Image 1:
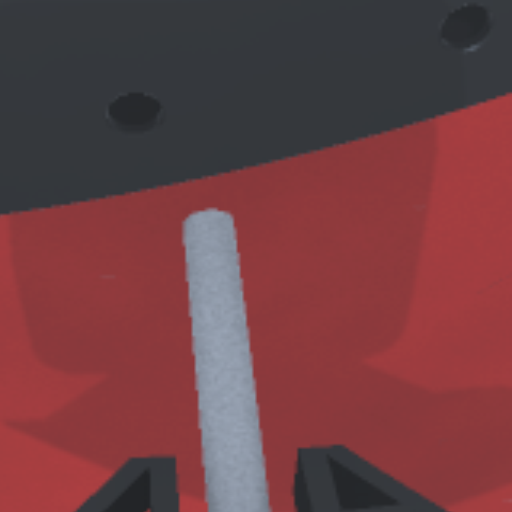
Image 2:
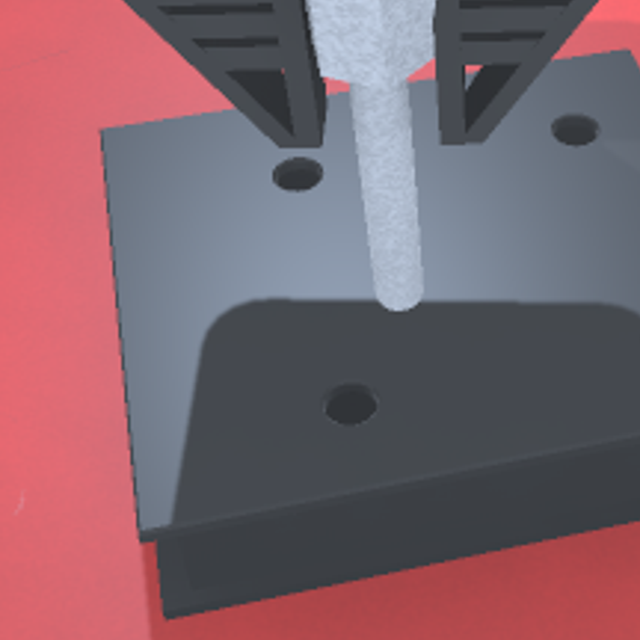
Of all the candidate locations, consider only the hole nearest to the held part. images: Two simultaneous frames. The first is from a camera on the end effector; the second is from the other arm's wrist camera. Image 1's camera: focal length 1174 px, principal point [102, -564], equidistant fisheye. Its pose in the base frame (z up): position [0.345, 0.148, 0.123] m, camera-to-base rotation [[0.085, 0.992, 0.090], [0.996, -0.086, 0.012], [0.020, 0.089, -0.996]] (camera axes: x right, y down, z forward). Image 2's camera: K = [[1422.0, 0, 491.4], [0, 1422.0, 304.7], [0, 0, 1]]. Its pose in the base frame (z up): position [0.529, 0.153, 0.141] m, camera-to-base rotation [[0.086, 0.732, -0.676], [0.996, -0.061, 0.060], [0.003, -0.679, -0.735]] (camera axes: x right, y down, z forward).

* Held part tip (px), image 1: [208, 223]
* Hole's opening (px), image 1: [135, 115]
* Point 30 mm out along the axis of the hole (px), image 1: [149, 308]
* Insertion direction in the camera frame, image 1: [-0.02, -0.09, 1.00]
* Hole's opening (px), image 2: [350, 402]
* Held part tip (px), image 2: [399, 290]
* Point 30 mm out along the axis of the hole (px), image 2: [328, 205]
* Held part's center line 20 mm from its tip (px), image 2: [387, 171]
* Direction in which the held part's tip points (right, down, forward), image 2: [0.00, 0.53, 0.85]
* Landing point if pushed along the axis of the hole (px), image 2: [406, 403]
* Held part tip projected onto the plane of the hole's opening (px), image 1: [192, 114]

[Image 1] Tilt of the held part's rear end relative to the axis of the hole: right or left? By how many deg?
Left, 1 degree

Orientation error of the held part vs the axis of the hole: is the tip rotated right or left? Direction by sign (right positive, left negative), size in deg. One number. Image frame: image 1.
1

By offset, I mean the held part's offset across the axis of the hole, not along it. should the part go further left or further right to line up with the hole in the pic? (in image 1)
further left

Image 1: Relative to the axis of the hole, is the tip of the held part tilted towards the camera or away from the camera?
Towards

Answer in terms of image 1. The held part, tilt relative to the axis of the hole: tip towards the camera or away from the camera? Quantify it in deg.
Towards, 11 degrees

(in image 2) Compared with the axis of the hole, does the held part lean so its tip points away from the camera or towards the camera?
Away

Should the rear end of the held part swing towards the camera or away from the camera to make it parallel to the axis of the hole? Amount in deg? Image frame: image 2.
Away, 11 degrees

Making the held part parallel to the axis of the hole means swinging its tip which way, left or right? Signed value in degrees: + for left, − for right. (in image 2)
1
